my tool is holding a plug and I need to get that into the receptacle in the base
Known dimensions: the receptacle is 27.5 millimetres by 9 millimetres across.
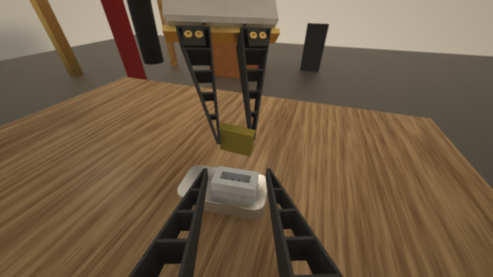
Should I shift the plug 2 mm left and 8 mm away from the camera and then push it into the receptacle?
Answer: No. That move goes the wrong way. Swing the plug's upper end 3° left and 3° away from the camera, pivoting on its lower end. Roll it 5° counterclockwise, as seen from its upper end. Shift the plug 2 mm left and 8 mm towards the camera. Then push it straight in.

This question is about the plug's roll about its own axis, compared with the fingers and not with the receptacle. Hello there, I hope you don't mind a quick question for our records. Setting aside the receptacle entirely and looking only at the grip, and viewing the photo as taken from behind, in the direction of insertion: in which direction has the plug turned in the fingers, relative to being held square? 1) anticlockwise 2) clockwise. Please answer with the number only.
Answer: 2

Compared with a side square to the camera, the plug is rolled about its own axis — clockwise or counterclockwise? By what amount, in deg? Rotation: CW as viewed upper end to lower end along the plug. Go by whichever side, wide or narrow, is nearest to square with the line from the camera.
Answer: clockwise, 18°
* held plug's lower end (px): (236, 150)
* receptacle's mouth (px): (235, 177)
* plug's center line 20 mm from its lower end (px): (237, 131)
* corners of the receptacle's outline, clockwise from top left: (222, 171), (251, 175), (249, 183), (219, 178)
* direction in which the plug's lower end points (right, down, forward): [-0.06, 0.78, 0.62]
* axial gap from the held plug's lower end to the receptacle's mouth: 25 mm
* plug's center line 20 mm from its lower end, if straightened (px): (235, 131)
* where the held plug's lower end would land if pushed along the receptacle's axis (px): (237, 170)
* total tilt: 4°
